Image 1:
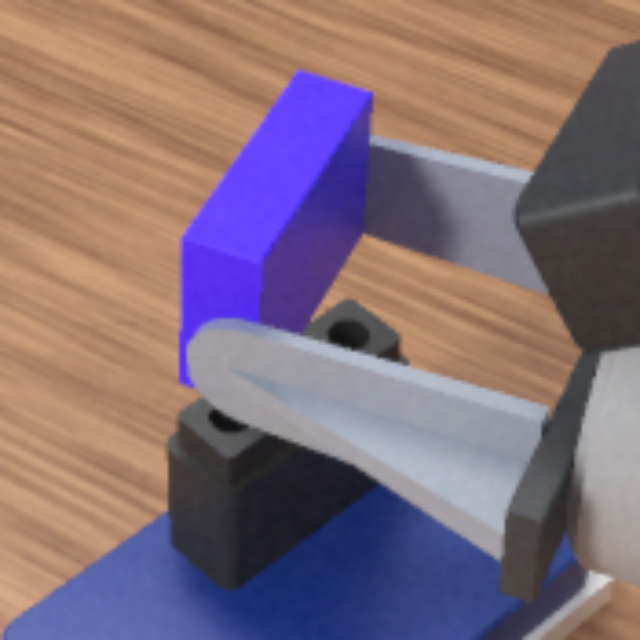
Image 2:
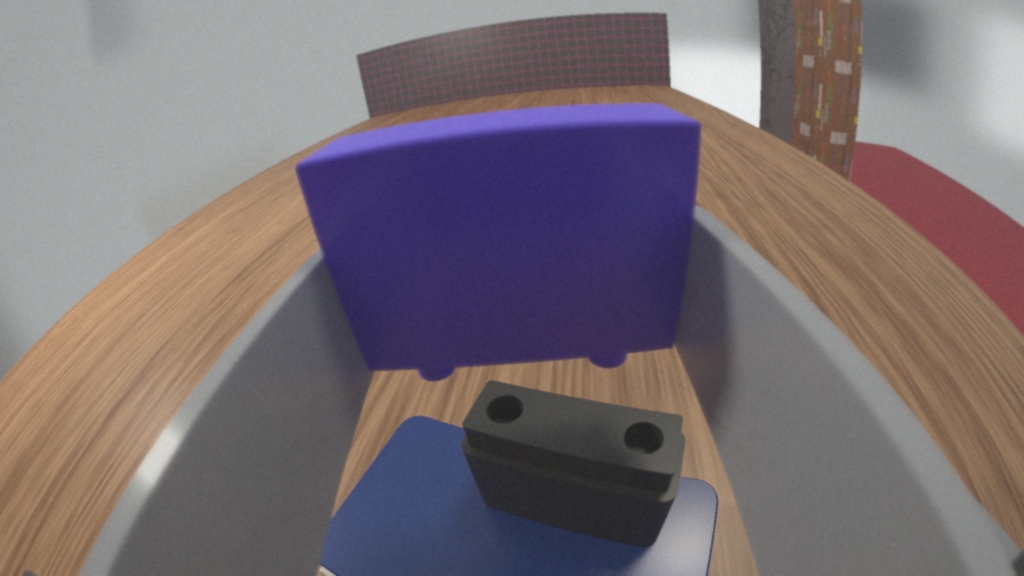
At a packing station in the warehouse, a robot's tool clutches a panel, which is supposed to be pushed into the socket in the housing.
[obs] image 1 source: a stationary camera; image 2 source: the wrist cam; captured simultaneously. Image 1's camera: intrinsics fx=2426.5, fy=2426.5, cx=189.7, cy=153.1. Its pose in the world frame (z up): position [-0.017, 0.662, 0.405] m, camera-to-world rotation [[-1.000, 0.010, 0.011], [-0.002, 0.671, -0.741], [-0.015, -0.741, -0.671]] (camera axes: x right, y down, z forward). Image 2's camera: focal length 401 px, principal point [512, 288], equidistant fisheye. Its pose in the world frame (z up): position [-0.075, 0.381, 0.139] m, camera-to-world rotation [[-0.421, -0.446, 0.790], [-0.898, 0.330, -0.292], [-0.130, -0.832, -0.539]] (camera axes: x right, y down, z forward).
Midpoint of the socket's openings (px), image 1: [290, 375]
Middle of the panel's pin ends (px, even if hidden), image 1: [272, 335]
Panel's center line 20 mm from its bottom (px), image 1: [276, 253]
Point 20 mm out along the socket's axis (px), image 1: [292, 299]
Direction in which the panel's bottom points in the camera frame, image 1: [-0.01, 0.76, 0.65]
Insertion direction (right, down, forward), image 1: [0.01, 0.74, 0.67]
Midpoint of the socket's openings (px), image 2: [571, 424]
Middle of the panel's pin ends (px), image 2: [521, 364]
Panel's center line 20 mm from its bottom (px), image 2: [509, 265]
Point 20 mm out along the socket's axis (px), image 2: [568, 353]
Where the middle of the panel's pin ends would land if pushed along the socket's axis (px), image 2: [531, 427]
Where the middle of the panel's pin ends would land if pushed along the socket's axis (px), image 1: [271, 404]
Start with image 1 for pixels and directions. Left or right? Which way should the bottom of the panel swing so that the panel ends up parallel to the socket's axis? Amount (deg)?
1° right
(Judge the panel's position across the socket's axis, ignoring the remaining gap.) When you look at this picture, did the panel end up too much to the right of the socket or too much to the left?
left
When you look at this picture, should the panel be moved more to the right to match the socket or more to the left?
right
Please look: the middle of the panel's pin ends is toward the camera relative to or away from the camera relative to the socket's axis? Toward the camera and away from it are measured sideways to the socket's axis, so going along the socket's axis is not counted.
Toward
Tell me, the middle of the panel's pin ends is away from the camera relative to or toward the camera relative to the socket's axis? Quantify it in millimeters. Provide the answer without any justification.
7.5 mm toward
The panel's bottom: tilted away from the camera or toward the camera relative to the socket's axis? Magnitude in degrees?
1° toward
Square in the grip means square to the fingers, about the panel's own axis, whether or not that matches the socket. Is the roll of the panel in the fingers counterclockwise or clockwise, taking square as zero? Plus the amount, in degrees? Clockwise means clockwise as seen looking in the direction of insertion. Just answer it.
0°
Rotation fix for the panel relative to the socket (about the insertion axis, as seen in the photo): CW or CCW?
CW
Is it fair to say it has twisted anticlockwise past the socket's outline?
Yes
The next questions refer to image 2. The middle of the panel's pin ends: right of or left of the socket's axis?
Left
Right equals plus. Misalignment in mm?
-8.2 mm
